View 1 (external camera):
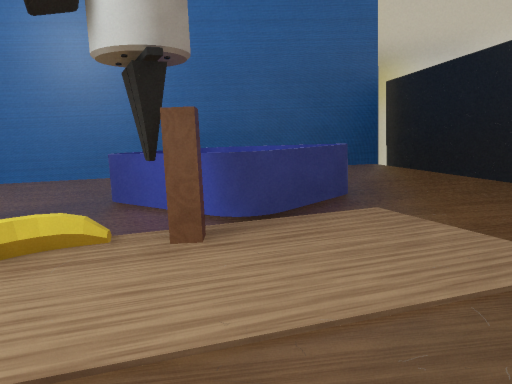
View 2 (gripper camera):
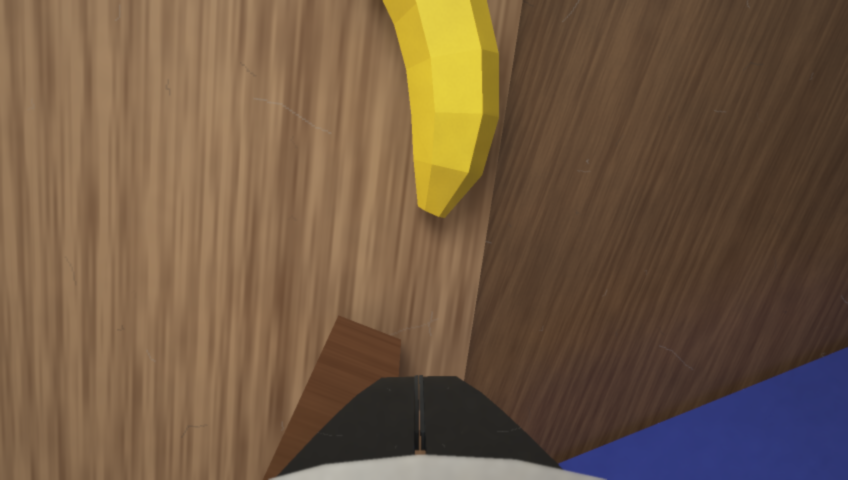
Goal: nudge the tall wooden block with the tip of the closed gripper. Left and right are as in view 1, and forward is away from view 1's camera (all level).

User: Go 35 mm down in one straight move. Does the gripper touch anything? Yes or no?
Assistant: Yes
